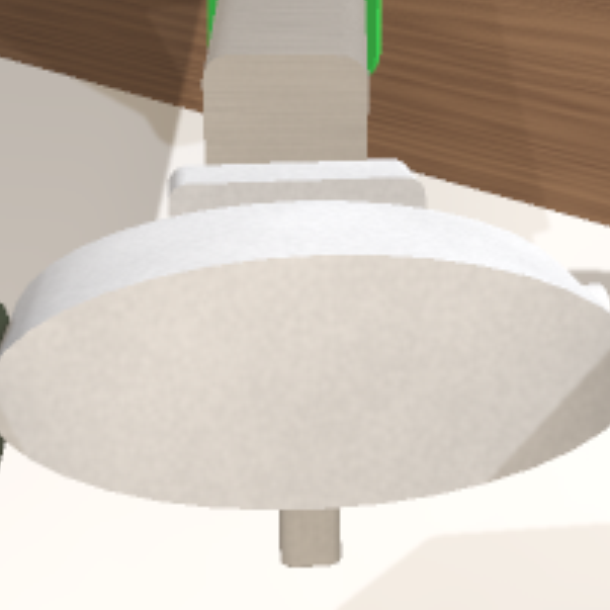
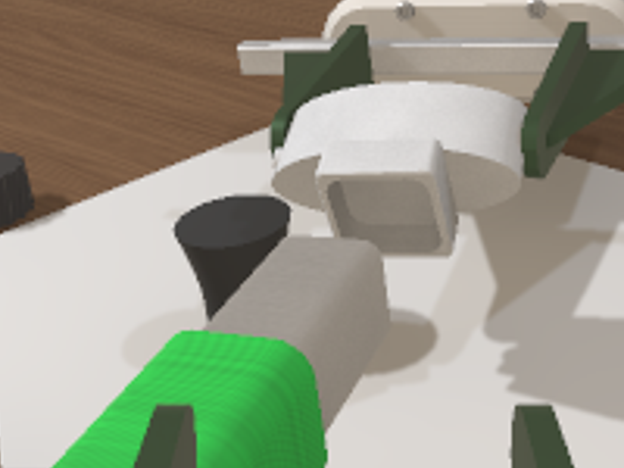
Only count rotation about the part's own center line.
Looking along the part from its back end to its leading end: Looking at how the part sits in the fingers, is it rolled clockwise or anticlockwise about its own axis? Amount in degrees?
anticlockwise, 1°
